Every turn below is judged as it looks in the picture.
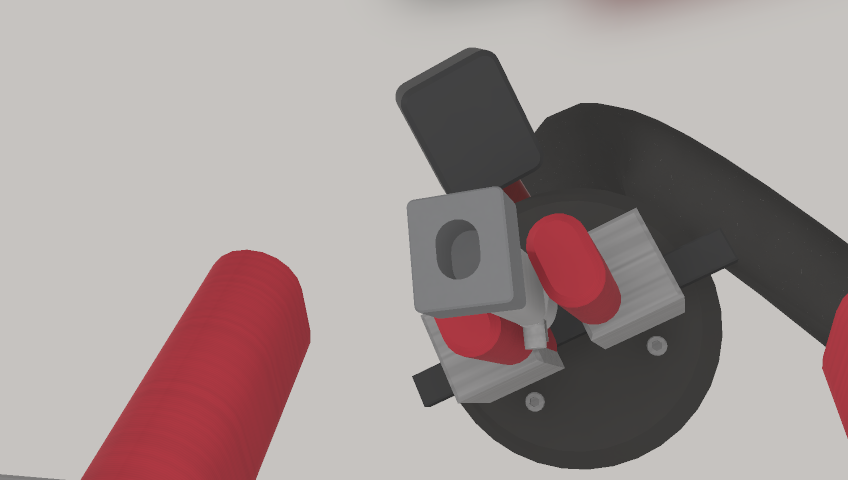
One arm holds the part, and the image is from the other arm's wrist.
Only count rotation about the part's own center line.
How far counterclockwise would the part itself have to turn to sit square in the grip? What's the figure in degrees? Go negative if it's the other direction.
19
